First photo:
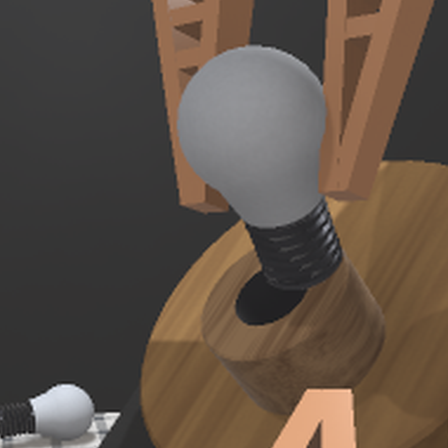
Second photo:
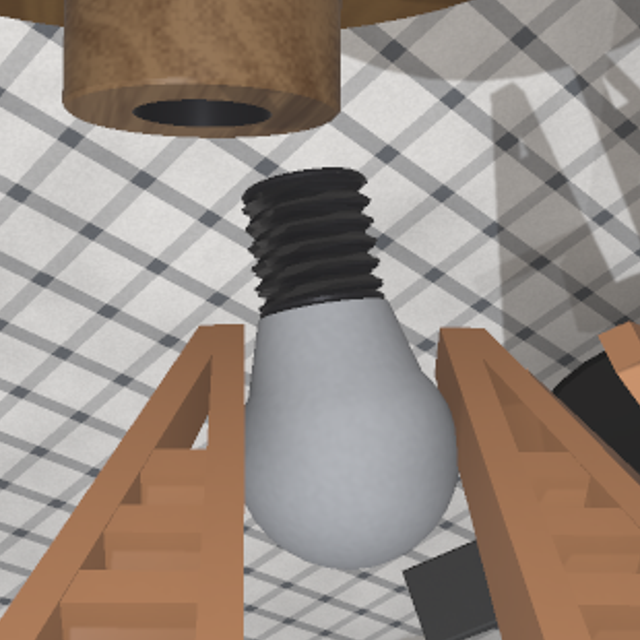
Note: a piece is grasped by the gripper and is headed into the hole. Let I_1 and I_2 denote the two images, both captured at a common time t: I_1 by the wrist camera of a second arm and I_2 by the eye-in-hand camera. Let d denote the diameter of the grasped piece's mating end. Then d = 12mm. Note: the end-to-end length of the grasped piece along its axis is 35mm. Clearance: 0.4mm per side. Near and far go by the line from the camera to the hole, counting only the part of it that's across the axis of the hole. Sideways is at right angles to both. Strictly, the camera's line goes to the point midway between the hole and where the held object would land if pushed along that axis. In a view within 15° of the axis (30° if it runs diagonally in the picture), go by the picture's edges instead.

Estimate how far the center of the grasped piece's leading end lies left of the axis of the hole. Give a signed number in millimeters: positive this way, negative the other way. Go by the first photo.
-6.3
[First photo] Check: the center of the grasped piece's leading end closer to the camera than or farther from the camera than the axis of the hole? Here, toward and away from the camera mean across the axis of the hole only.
Closer
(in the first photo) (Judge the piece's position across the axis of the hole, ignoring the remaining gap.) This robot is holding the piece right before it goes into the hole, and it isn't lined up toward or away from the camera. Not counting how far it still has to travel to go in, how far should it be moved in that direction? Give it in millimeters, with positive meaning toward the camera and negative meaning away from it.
-6.9 mm
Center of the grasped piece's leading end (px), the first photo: [303, 264]
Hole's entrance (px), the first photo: [272, 292]
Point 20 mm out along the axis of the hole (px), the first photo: [207, 202]
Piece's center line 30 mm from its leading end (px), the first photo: [242, 89]
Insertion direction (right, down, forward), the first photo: [0.42, 0.60, 0.68]
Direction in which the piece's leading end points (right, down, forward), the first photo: [0.24, 0.69, 0.69]
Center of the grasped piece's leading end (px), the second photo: [302, 185]
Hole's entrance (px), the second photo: [202, 114]
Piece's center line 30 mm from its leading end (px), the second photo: [355, 512]
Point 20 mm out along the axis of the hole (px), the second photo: [199, 331]
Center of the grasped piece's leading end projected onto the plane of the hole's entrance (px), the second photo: [303, 116]
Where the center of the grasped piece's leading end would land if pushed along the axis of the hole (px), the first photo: [322, 292]
